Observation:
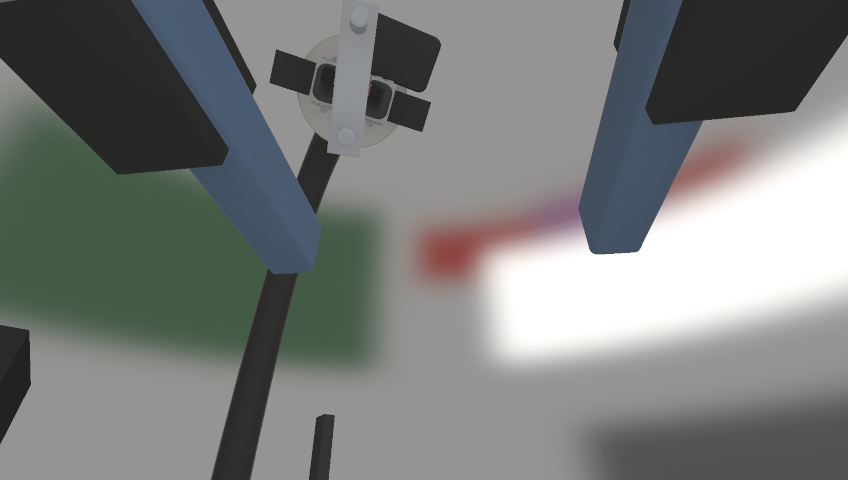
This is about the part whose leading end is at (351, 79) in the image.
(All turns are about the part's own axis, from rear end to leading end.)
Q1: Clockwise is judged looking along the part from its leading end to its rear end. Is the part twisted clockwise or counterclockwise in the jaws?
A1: counterclockwise
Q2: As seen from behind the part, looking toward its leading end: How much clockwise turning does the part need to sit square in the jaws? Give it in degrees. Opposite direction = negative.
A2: -8
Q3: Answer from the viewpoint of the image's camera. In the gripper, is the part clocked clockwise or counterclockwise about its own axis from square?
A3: counterclockwise
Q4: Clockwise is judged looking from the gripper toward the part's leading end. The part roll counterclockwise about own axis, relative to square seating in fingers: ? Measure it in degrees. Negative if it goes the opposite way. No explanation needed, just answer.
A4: -8
